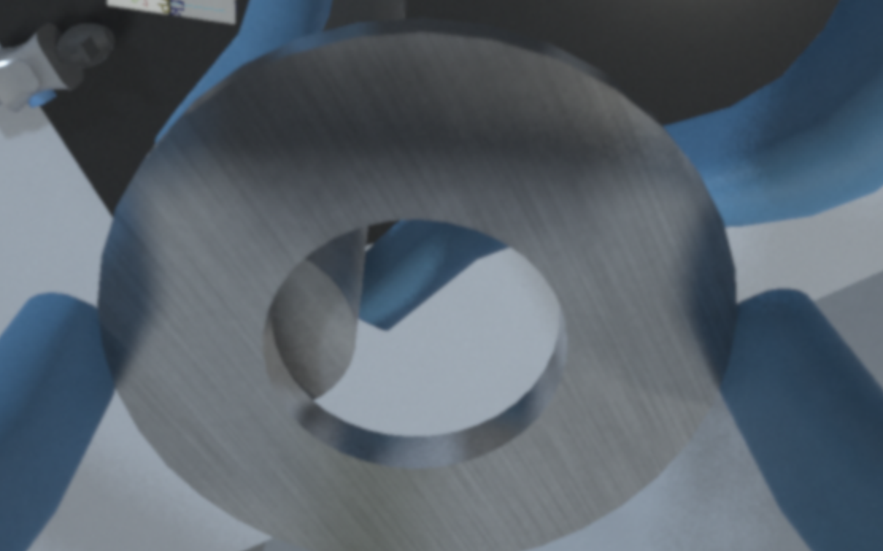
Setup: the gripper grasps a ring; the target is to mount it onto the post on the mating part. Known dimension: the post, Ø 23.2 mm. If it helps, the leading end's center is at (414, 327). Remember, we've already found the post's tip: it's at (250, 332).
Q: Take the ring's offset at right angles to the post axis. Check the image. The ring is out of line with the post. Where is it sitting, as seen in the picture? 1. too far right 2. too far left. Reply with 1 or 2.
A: 1
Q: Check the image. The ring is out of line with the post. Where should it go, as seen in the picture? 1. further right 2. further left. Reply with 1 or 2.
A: 2
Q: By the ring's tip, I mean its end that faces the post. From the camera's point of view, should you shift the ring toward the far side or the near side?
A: The far side
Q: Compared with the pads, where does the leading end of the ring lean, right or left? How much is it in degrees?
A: 0°
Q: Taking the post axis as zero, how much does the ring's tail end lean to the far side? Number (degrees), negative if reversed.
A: -3
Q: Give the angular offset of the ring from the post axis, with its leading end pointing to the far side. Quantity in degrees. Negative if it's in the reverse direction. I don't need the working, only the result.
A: 3
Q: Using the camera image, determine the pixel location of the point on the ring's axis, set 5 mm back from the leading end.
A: (414, 354)
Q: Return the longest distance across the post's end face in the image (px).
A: 216 px
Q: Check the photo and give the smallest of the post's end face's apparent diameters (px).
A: 167 px
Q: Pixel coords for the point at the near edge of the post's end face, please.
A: (256, 242)
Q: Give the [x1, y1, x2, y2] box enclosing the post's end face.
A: [142, 241, 355, 411]
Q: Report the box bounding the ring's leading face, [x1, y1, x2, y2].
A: [115, 20, 718, 531]
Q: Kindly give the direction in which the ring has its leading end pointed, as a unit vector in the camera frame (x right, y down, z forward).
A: [0.02, -0.55, 0.83]
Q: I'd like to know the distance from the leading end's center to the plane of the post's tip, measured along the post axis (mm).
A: 2 mm
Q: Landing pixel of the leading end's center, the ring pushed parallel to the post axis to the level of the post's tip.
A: (414, 318)
